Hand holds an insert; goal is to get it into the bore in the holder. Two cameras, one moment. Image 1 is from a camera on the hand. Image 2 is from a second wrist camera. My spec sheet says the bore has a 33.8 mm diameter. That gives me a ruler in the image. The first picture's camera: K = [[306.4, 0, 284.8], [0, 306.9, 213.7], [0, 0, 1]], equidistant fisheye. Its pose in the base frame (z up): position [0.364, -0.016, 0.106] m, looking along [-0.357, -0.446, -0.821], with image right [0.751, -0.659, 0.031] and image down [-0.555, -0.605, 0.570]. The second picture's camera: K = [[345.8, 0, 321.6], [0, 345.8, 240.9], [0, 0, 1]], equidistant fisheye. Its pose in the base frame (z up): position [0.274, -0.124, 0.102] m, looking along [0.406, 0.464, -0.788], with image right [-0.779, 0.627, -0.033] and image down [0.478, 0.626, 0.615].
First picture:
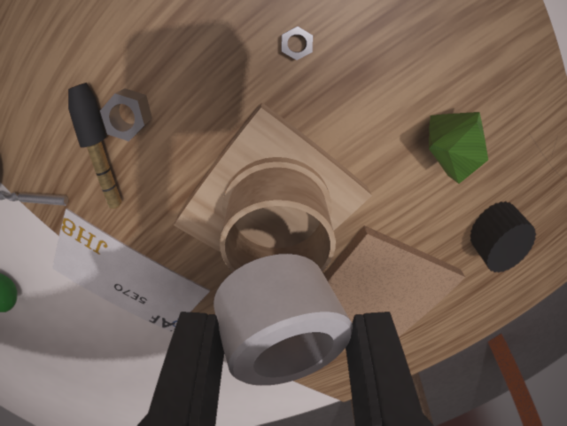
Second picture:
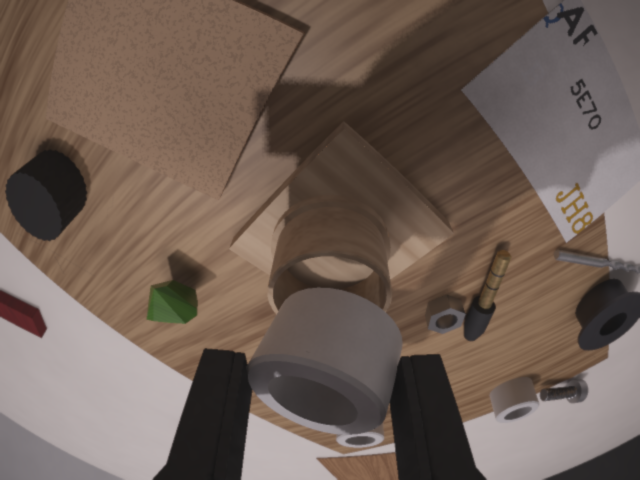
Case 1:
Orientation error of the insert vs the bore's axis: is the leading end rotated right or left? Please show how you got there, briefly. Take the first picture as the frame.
Leading end at (270, 297)
20 mm back along its center line: (293, 355)
If it were straight, that would be at (270, 358)
The difference has a component of 23.5 px right
At about 4.05 px/mm, that's 23.5 / 4.05 = 5.8 mm
Its rear end leans asin(5.8 / 20) = 17° that way, so its leading end points left
Answer: Left
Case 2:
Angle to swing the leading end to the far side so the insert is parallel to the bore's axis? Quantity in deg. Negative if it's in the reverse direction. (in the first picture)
0
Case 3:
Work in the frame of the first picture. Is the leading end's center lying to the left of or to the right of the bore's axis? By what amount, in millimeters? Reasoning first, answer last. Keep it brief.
Leading end at (270, 297), bore at (277, 250)
Gap along the axis ≈ 16.0 mm
Pushed straight in, it lands at (270, 259)
Its miss has a component of 7.2 px left
Scale that way ≈ 3.11 px/mm
Offset = 7.2 / 3.11 = 2.3 mm
Answer: 2.3 mm left
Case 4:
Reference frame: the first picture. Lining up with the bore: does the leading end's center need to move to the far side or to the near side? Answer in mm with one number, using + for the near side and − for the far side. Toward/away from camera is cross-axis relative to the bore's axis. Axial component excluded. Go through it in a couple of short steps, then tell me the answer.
The first picture: leading end at (270, 297), bore at (277, 250)
The second picture: leading end at (338, 335), bore at (329, 299)
Let g be the gap along the axis, d the offset away from the first picture's camera, and s the offset to the right in the first picture
s ≈ -2.3 mm
In the first picture it looks 13.6 mm out along the axis: 0.66 g + 0.75 d + 0.01 s = 13.6
In the second picture it looks 9.2 mm out along the axis: 0.74 g - 0.67 d - 0.04 s = 9.2
Solving: g = 16.0 mm, d = 4.1 mm
Answer: 4.1
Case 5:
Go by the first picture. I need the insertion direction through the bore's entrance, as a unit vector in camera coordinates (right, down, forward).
[-0.03, -0.57, 0.82]
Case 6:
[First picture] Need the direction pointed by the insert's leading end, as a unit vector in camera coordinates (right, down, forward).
[-0.32, -0.55, 0.77]
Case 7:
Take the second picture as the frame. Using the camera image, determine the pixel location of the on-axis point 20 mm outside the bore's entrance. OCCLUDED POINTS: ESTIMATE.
(328, 356)
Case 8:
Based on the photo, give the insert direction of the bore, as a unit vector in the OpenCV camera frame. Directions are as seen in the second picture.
[0.03, -0.62, 0.79]
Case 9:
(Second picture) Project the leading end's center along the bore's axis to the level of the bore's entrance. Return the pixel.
(338, 290)
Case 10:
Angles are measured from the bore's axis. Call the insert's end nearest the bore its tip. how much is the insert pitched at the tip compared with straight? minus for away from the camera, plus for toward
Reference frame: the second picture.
-2°
